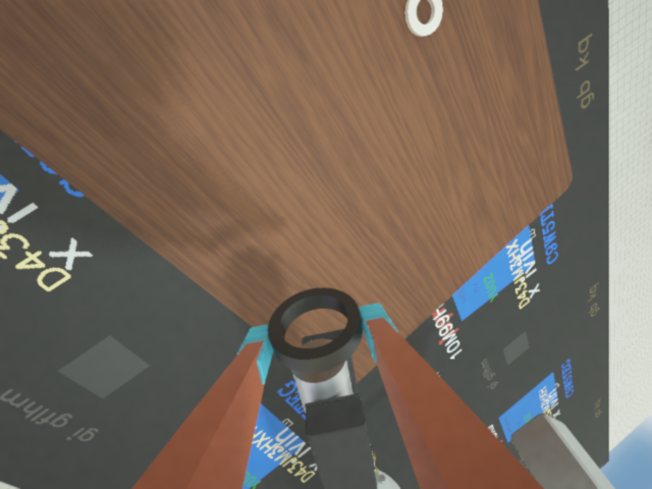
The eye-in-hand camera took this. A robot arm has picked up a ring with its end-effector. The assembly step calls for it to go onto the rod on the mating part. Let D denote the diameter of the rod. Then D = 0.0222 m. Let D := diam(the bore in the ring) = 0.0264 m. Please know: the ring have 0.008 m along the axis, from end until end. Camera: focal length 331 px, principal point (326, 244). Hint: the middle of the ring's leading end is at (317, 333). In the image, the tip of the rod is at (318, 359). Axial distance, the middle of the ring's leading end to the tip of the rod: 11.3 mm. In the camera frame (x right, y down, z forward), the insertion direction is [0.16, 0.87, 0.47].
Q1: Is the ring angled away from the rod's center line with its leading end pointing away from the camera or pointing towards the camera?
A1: away

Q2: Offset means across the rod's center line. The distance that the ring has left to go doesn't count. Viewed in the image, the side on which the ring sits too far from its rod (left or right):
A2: Right

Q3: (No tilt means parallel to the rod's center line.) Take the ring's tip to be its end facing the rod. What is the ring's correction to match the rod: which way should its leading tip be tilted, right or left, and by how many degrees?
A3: Left, 2.3 degrees

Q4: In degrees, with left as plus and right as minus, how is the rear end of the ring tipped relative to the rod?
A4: +2.3°

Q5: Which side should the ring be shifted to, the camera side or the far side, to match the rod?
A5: The camera side, 2 mm.

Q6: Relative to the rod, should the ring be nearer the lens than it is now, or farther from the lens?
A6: Nearer

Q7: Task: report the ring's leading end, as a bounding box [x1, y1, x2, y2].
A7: [273, 301, 362, 373]

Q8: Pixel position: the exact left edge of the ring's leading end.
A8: (273, 346)

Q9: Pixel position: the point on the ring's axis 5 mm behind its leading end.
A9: (314, 324)

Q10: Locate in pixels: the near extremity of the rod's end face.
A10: (323, 381)

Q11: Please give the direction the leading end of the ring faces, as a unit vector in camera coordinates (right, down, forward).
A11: [0.18, 0.81, 0.55]

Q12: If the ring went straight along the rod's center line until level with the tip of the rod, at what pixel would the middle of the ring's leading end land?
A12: (322, 353)

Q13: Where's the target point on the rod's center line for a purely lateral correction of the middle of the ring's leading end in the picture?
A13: (313, 338)
